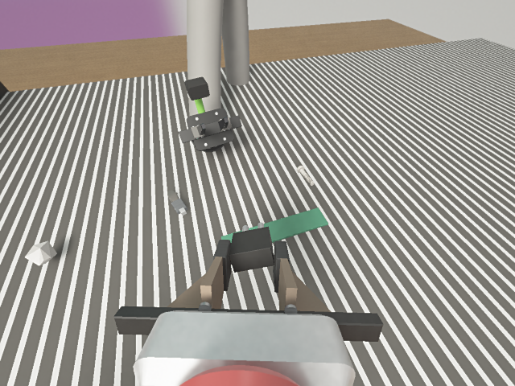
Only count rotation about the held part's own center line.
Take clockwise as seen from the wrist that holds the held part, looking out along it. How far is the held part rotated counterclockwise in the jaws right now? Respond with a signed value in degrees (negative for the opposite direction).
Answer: 13
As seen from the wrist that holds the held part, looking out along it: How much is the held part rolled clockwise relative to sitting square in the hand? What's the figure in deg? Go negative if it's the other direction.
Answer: -13
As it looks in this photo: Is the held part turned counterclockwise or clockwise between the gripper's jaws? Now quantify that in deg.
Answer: 13 degrees counterclockwise
